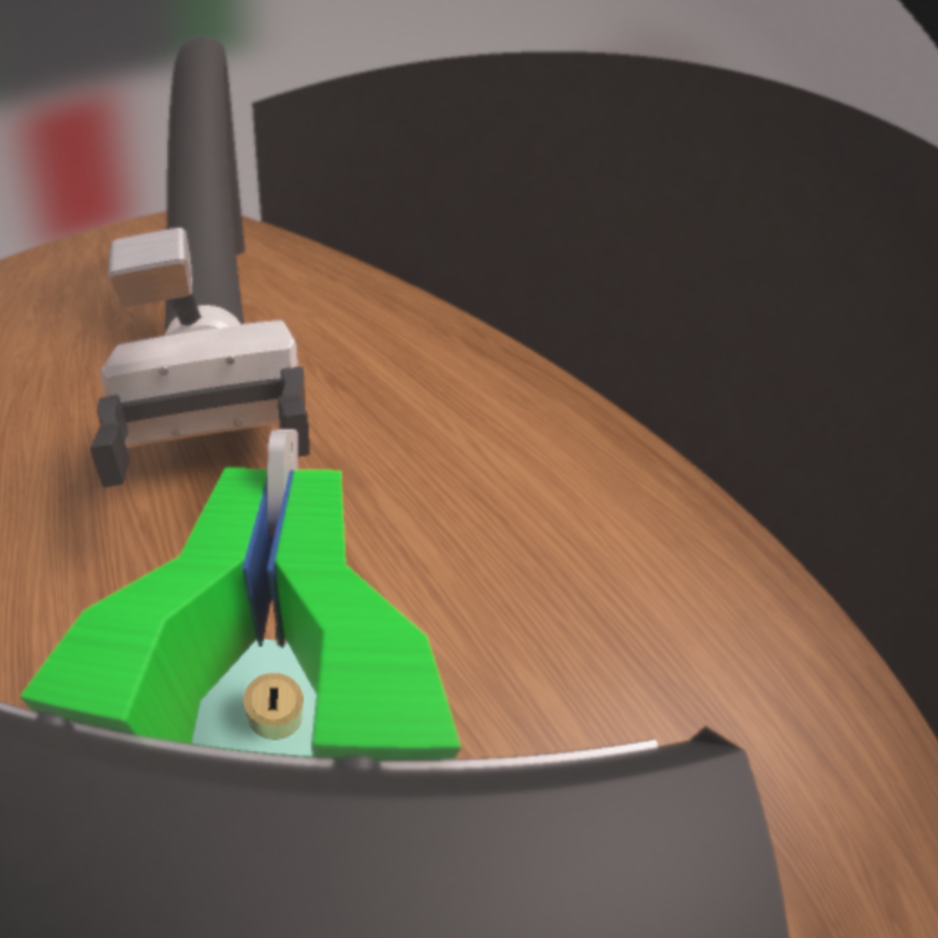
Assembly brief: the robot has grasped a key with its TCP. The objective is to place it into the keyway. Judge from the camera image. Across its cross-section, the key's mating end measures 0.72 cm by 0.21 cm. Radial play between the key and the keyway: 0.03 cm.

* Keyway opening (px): (273, 698)
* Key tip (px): (281, 644)
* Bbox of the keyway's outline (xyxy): [268, 686, 278, 711]
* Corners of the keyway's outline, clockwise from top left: (269, 686), (278, 687), (277, 711), (268, 710)
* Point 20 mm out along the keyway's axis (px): (270, 668)
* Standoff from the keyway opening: 33.0 mm
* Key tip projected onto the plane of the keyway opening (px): (283, 698)
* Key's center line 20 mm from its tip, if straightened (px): (280, 595)
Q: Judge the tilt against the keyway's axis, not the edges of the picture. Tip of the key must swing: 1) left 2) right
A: 2
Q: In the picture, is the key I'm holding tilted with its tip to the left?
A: Yes
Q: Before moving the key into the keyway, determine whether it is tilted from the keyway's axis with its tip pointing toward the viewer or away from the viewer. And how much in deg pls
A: 34° toward
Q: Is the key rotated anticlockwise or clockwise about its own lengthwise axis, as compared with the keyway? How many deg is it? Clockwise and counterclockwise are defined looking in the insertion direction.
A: 5° clockwise
